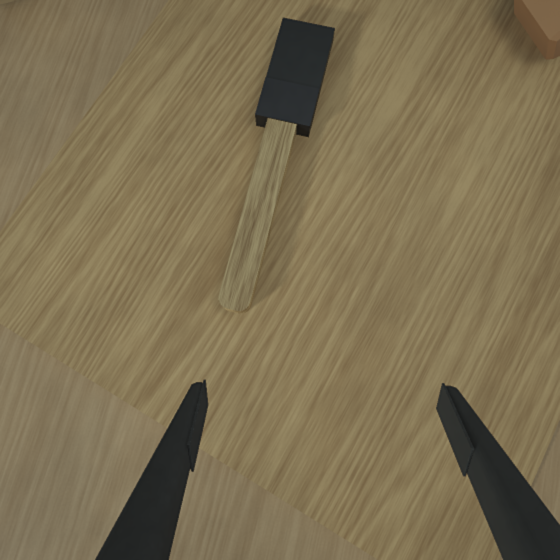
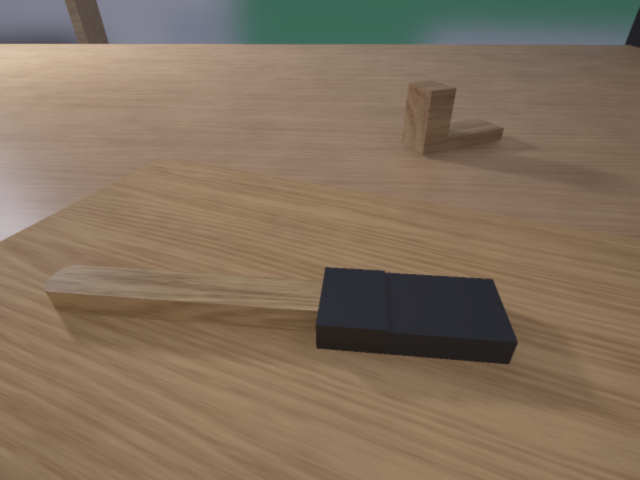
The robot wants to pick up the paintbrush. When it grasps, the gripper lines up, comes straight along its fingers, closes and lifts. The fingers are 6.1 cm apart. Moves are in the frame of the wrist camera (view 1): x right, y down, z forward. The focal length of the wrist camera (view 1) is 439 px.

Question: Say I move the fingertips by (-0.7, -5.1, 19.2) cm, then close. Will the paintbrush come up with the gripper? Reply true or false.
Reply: false

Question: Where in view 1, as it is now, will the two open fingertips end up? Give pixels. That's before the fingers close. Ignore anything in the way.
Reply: (241, 249) and (328, 250)

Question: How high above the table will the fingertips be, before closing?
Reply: -4.4 cm

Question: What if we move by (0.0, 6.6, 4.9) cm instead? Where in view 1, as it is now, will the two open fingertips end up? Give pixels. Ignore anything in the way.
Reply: (228, 535) and (391, 538)

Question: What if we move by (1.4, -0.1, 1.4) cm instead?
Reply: (263, 376) and (470, 379)
